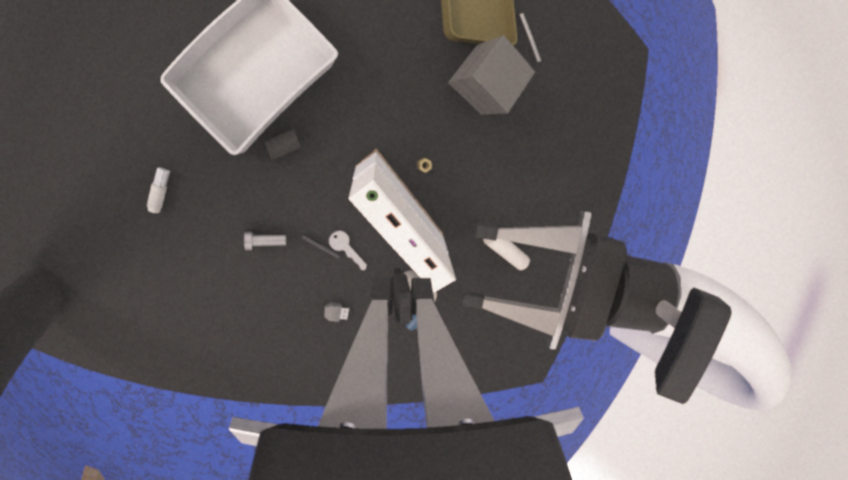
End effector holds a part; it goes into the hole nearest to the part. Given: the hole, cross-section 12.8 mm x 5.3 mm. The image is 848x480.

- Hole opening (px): x=393, y=220
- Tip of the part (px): x=398, y=277
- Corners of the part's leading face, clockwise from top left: x=393, y=268, x=401, y=267, x=402, y=285, x=394, y=286
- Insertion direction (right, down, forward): [-0.12, -0.53, 0.84]
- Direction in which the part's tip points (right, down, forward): [-0.16, -0.36, 0.92]
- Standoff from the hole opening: 71.6 mm
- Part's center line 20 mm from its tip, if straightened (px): x=399, y=300
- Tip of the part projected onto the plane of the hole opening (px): x=393, y=219

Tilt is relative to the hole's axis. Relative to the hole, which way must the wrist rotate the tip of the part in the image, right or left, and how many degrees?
Right, 3 degrees

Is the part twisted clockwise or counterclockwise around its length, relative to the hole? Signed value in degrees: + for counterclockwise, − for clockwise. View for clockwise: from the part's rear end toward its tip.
-36

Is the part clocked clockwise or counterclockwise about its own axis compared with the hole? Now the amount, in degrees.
Clockwise, 36°

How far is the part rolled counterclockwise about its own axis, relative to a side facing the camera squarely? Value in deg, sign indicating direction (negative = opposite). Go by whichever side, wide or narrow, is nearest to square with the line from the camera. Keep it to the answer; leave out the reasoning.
-7

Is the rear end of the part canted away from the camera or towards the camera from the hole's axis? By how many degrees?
Towards, 11°

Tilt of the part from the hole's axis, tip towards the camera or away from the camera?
Away

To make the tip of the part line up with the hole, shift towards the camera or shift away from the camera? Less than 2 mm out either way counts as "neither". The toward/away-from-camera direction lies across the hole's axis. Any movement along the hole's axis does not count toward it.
neither
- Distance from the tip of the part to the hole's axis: 1.0 mm
